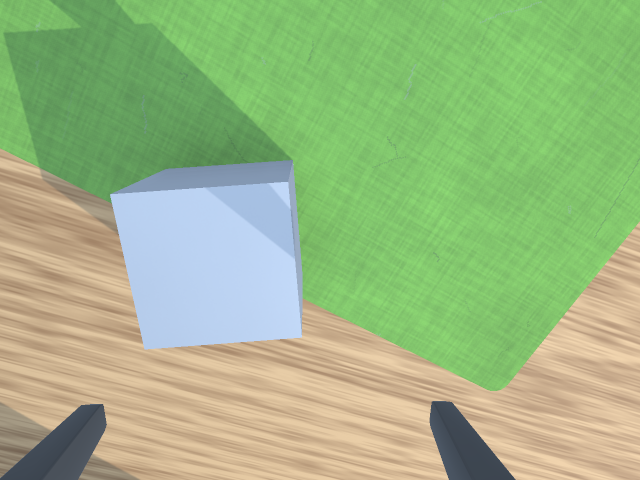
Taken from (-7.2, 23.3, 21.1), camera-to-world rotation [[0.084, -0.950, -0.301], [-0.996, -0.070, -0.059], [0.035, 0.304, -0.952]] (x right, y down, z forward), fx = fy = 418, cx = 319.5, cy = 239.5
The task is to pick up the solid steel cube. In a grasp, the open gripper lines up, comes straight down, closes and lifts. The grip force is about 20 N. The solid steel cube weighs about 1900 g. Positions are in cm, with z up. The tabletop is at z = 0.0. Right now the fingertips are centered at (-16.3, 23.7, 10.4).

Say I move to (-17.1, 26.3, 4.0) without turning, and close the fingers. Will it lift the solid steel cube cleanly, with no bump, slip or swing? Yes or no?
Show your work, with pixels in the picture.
Open fingertips: (111, 328) and (332, 327)
Their height above the table: 4.0 cm
Way in: clear.
The fingers overlap it by 2.3 cm from their tips.
They meet a corner or a slope.
That's too steep for friction to hold.
Answer: No

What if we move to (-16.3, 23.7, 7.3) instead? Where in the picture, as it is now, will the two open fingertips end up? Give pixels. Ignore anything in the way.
(142, 357) and (407, 356)

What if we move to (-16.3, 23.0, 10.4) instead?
(129, 415) and (452, 412)

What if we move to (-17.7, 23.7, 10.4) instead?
(108, 452) and (423, 447)

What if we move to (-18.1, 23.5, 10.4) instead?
(115, 462) and (426, 457)
